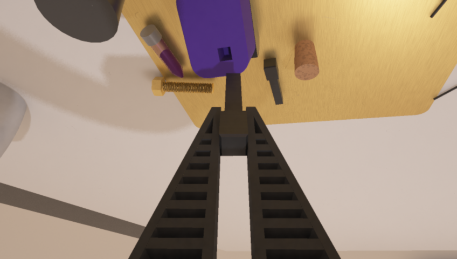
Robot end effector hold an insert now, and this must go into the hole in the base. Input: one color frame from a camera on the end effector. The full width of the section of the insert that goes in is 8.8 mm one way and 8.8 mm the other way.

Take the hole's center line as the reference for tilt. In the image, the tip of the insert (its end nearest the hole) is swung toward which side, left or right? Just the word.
left

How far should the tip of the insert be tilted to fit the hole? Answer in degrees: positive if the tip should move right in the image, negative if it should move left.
+10.2°

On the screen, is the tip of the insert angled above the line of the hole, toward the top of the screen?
Yes

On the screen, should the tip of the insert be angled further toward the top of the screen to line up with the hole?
No

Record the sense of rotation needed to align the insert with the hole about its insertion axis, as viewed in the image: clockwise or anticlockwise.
anticlockwise

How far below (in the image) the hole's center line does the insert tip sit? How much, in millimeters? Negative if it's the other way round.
+8.4

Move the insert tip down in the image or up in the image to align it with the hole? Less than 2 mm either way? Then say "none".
up

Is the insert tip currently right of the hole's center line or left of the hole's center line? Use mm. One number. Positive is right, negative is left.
+10.9

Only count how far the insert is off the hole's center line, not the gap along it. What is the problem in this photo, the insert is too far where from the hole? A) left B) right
B

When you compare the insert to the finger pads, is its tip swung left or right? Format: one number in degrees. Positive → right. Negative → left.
0.0
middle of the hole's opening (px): [224, 54]
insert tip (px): [233, 79]
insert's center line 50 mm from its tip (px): [233, 126]
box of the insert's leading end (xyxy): [226, 73, 240, 86]
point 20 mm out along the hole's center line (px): [218, 62]
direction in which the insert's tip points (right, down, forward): [0.02, -0.57, 0.82]
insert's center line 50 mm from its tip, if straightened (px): [214, 115]
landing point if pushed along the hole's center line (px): [240, 66]
